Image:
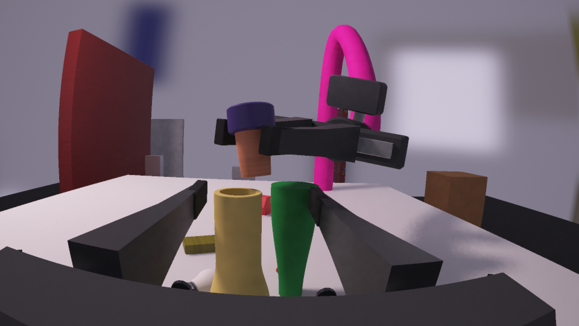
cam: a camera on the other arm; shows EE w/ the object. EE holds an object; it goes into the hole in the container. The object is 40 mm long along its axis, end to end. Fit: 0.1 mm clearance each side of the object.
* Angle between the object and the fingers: 89°
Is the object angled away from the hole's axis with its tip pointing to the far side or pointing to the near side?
Near side
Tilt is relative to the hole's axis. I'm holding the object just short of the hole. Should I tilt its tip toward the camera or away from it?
Away from the camera.
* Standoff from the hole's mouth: 7.0 mm
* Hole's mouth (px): [238, 191]
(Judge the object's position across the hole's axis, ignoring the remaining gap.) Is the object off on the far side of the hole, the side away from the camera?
Yes
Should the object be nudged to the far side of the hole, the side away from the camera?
No
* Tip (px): [256, 176]
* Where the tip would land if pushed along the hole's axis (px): [256, 188]
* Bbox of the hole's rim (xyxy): [219, 188, 256, 195]
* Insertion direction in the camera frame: [-0.04, 1.00, 0.09]
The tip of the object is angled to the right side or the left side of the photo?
It is angled to the right side.
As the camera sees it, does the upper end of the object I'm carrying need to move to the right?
Yes
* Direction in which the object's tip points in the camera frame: [0.10, 1.00, 0.00]
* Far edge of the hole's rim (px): [238, 188]
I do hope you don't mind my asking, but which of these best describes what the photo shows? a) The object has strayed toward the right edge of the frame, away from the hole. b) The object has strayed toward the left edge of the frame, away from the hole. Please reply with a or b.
a
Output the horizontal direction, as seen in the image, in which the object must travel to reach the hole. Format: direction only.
left
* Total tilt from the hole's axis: 9°
